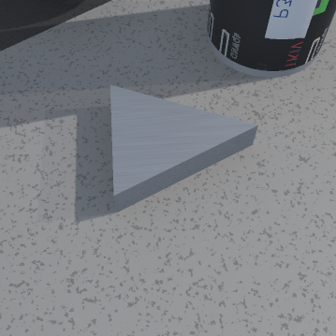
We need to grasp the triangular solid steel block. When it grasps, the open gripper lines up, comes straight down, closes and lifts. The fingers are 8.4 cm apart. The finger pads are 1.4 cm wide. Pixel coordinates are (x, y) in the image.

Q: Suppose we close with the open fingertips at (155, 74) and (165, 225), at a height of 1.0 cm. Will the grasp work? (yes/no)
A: yes
